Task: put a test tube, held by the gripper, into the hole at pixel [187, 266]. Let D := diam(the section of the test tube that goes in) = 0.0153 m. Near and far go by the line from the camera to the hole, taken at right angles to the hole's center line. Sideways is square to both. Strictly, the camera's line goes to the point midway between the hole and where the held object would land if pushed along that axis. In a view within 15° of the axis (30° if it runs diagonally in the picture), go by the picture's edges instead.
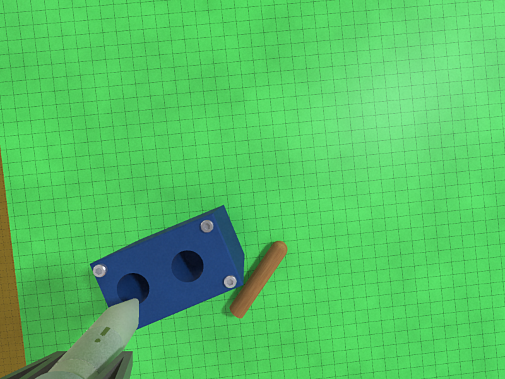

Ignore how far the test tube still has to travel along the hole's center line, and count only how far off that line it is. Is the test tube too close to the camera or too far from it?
Too far
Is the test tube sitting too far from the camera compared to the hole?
Yes
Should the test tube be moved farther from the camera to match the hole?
No
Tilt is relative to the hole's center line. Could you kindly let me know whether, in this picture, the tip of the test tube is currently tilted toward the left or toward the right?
The tip is tilted toward the left.
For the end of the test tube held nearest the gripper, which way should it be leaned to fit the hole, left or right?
left
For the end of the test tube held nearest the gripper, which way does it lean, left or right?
right
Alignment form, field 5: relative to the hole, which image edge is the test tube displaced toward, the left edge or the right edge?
Left edge
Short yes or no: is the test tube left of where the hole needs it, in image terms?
Yes
